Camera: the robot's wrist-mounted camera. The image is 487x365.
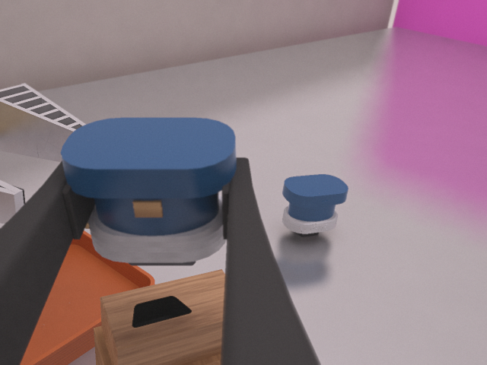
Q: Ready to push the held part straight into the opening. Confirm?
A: No. Tilt the held part's upper end 6° right and 4° to the far side, pivoting on its tip. Twist it 26° counterclockwise, as seen from its upper end. Move the held part 1.4 mm left and 5.2 mm to the far side. Then guide it straight in.
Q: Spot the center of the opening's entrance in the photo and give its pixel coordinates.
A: (158, 309)
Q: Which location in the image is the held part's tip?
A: (164, 254)
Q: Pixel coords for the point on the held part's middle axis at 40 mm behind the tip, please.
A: (152, 154)
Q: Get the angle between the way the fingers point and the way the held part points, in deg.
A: 90°
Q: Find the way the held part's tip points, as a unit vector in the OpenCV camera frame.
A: [0.00, 0.84, 0.54]
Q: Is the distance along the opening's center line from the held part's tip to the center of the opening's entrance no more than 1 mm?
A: no
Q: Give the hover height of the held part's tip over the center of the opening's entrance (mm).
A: 30.3 mm
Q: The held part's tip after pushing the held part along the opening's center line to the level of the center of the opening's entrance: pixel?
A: (162, 319)
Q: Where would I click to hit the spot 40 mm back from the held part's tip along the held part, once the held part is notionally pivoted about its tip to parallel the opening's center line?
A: (166, 150)
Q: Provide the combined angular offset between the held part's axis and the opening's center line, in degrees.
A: 7°
